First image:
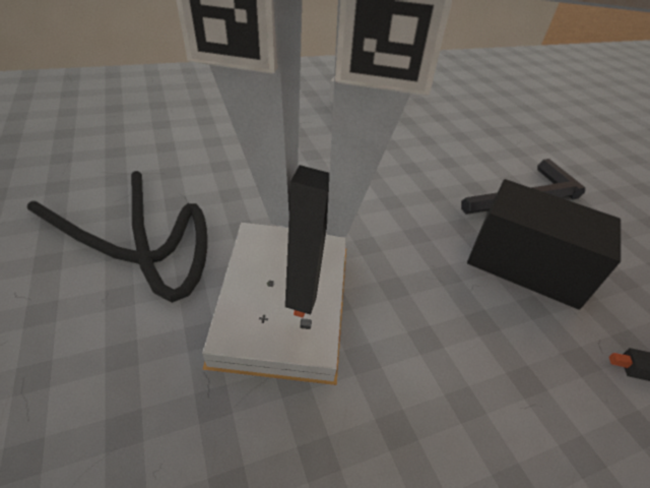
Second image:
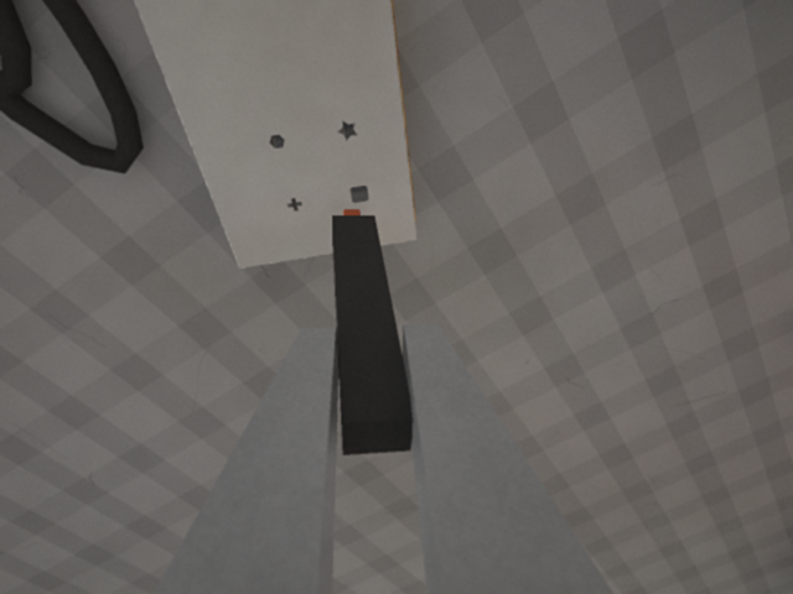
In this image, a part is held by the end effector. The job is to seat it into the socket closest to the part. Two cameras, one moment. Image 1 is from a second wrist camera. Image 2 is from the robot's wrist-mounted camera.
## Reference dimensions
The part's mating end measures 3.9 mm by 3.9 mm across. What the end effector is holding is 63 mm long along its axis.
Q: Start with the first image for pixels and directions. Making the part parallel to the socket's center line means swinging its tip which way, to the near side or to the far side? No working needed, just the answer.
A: Far side
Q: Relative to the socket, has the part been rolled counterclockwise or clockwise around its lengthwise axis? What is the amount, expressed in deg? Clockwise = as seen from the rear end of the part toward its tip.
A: 11° clockwise
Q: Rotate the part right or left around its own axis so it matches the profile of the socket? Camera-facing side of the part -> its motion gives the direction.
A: Right
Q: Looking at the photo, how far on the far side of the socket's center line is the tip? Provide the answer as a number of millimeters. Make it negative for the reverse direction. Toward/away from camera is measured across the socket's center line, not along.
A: -0.4
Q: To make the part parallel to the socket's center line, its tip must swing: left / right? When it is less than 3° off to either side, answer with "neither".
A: neither
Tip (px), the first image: (299, 312)
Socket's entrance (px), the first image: (305, 323)
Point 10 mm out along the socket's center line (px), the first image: (306, 310)
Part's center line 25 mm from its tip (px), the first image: (304, 270)
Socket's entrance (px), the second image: (359, 194)
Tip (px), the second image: (351, 216)
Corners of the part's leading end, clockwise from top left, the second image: (343, 208), (360, 208), (359, 223), (343, 223)
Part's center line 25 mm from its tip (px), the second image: (358, 276)
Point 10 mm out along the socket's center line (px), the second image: (361, 214)
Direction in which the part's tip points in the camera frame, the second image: [-0.13, -0.60, 0.79]
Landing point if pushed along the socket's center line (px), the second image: (350, 197)
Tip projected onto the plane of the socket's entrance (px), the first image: (299, 324)
